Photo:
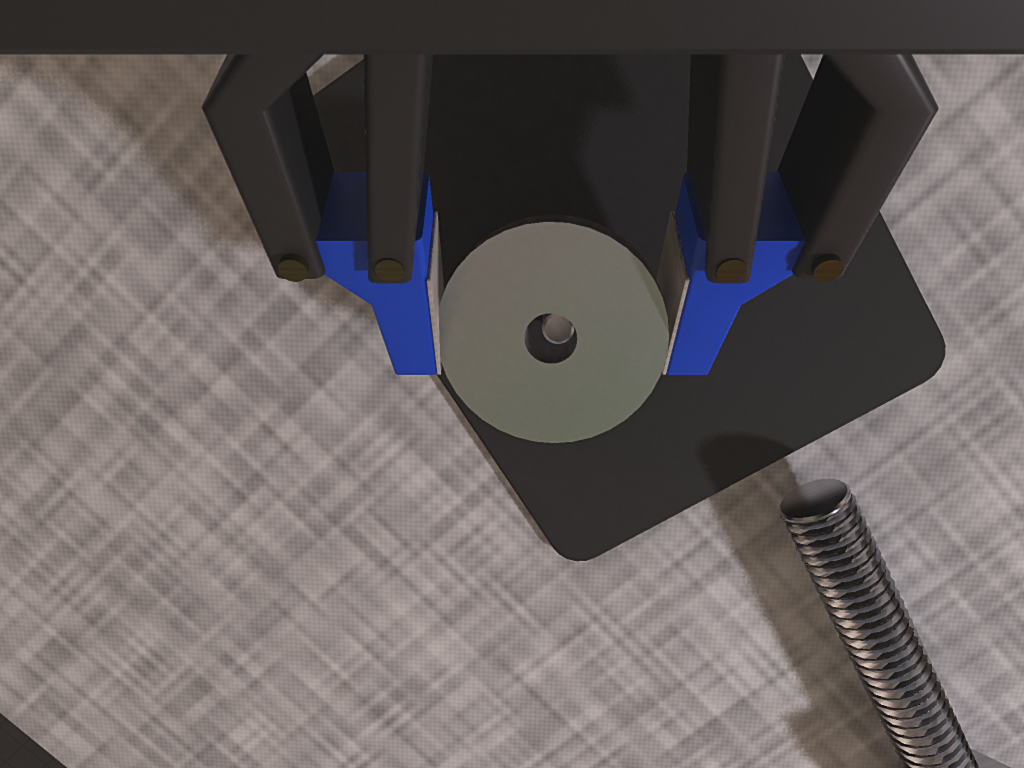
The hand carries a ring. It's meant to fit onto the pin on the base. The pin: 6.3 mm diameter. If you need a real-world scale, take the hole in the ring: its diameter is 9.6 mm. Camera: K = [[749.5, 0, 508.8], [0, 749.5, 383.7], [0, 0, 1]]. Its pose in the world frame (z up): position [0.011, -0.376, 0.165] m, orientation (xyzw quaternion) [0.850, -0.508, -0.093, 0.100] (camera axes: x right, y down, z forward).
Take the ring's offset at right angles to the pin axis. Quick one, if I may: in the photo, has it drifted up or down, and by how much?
Up, 1.5 mm
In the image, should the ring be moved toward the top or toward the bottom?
Bottom
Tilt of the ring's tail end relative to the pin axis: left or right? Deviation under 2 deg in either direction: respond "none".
left
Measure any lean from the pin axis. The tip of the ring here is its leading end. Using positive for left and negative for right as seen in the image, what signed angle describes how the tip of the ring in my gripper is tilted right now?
-3°
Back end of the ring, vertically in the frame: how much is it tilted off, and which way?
7°, down
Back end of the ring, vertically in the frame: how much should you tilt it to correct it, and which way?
7°, up
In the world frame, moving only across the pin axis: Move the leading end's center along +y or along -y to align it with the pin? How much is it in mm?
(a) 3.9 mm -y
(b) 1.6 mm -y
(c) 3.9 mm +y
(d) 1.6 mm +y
b
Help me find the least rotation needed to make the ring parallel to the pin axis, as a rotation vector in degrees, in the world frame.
[0, 7, 0]
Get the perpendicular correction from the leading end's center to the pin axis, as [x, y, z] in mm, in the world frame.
[-0.9, -1.6, 0.0]
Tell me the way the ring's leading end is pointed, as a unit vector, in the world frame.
[0.13, 0.01, -0.99]
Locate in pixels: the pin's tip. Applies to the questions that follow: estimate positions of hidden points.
[558, 328]
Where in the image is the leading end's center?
[553, 325]
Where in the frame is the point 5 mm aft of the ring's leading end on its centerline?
[551, 333]
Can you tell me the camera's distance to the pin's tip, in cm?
14.8 cm
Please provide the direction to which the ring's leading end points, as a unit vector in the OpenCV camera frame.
[0.11, -0.38, 0.92]
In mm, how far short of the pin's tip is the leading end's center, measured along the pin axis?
Can't tell exactly from nearly end-on: probably 0 to 14 mm. A side view would help.
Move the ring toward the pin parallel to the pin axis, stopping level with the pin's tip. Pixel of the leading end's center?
[553, 321]
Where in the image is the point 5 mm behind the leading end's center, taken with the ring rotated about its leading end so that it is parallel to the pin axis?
[553, 330]
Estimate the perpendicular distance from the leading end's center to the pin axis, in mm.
1.8
